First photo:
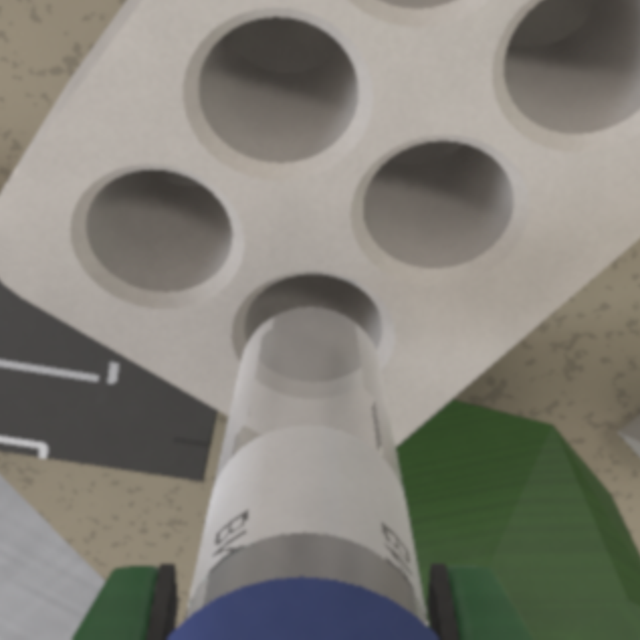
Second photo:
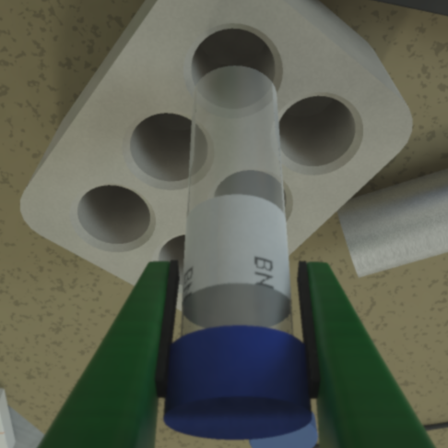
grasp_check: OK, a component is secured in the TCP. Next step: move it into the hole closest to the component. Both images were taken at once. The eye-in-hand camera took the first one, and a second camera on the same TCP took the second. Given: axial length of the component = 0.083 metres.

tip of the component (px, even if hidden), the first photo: (310, 372)
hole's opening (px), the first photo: (313, 337)
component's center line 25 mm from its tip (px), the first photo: (309, 448)
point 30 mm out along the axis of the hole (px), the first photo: (311, 478)
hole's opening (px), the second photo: (233, 72)
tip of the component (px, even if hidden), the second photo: (234, 95)
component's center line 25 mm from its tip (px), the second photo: (235, 168)
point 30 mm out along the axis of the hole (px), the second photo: (233, 120)
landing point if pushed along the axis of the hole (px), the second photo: (234, 80)
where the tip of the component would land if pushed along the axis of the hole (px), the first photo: (311, 327)
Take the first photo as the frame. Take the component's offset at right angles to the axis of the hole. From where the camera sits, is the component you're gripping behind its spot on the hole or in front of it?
In front
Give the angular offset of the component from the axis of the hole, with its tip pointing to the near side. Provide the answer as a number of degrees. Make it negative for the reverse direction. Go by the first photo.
-19
